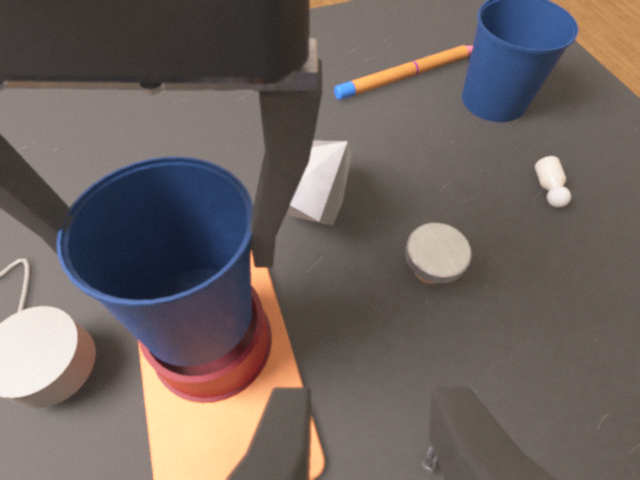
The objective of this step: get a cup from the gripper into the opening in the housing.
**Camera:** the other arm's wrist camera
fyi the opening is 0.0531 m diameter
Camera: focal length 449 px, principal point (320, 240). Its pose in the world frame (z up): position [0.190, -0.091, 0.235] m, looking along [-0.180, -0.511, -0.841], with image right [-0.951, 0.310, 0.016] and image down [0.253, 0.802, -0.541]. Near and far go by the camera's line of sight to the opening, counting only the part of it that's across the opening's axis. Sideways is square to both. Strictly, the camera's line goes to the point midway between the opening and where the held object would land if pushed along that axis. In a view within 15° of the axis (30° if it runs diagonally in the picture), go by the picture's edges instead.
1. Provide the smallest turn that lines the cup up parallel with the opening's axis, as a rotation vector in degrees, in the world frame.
[-5, 2, 0]
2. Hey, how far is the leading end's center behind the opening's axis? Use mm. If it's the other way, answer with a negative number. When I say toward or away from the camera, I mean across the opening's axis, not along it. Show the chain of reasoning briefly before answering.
Leading end at (196, 313), opening at (201, 320)
Gap along the axis ≈ 9.6 mm
Pushed straight in, it lands at (201, 321)
Its miss has a component of 1.3 px toward the viewer
Scale that way ≈ 1.89 px/mm
Offset = 1.3 / 1.89 = 0.7 mm
Answer: -0.7
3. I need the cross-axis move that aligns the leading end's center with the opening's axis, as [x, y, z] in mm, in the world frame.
[-0.3, -0.8, 0.0]
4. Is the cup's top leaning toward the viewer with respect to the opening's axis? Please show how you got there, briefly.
If it were straight, the cup would be seen about 27° from end-on
It's seen about 31° from end-on
Its top leans 31 - 27 = 4° away from the viewer, so its leading end points toward the viewer
Answer: no
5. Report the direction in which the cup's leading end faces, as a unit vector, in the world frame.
[0.03, 0.08, -1.00]
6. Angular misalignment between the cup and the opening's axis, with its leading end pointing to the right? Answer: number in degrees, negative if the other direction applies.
-3
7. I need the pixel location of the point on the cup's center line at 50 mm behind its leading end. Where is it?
(169, 248)
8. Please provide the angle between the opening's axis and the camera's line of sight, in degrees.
26°
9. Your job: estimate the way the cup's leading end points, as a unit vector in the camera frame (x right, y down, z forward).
[-0.02, 0.61, 0.79]
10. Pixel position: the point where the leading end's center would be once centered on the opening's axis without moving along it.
(197, 312)
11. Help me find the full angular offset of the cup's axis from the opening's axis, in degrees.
5°
